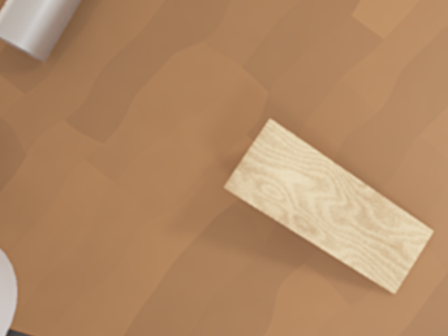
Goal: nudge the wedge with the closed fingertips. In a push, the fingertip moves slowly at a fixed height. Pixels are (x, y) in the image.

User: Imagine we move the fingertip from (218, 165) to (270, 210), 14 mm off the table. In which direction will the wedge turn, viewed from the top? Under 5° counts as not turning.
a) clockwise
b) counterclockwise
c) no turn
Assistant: b
